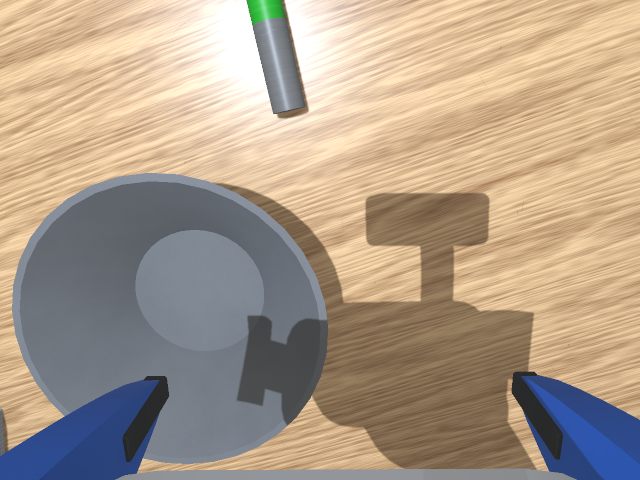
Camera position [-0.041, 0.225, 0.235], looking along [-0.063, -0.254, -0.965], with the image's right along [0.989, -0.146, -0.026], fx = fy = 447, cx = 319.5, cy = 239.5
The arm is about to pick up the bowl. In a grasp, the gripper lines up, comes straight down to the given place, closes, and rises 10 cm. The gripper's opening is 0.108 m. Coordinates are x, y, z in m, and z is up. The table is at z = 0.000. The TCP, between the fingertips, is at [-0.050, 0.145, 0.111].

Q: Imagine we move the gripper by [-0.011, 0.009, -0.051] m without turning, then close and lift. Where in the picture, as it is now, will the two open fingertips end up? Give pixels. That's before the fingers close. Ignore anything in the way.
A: [180, 301] and [436, 297]

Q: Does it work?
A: No

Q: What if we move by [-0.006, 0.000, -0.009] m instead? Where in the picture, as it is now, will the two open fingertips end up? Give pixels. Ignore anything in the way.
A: [161, 372] and [483, 368]

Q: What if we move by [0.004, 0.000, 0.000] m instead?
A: [179, 384] and [523, 381]

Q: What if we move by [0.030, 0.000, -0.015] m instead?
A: [267, 351] and [584, 346]

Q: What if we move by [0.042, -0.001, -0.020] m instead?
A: [302, 343] and [610, 339]

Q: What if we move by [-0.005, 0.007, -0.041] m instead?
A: [186, 313] and [456, 308]

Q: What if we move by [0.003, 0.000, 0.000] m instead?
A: [178, 385] and [521, 381]
